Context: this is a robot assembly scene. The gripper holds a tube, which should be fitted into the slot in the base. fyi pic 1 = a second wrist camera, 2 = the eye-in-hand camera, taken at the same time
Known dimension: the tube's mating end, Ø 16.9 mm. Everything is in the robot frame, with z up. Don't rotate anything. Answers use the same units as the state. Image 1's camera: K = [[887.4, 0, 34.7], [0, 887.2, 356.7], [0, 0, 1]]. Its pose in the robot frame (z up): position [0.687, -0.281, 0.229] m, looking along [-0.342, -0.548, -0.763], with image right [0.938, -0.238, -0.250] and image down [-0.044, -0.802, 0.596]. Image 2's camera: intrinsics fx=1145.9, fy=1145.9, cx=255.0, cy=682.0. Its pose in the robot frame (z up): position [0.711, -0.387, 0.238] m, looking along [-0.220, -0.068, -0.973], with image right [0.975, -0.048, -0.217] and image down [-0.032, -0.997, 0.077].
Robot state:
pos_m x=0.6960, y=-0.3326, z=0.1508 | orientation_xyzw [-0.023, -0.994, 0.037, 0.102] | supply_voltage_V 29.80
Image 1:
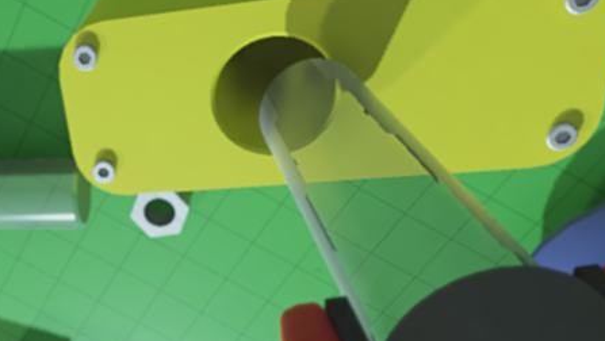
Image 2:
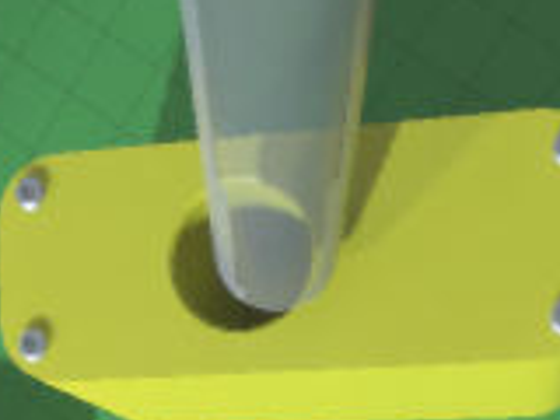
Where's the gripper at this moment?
x=0.6960, y=-0.3326, z=0.1508
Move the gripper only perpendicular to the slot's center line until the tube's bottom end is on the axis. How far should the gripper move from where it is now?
x=-0.0059, y=0.0014, z=0.0000
